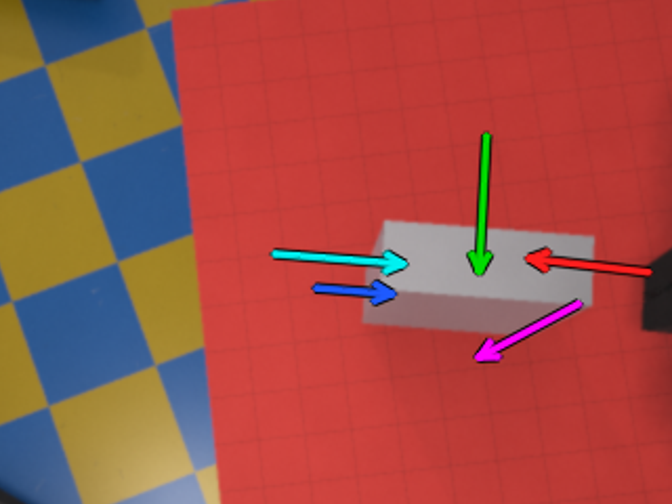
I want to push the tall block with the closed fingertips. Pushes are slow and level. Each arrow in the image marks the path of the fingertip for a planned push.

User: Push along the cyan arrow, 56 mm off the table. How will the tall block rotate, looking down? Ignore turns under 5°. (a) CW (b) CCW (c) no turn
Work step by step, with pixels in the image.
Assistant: The push goes from (274, 254) to (403, 263).
In the image, it goes mostly right.
The center of mass is at (464, 284). Projected to the push's height, it's at (481, 268).
The push's line passes through the center of mass.
Pushing right, through the center of mass, slides it with almost no turn.
Answer: c
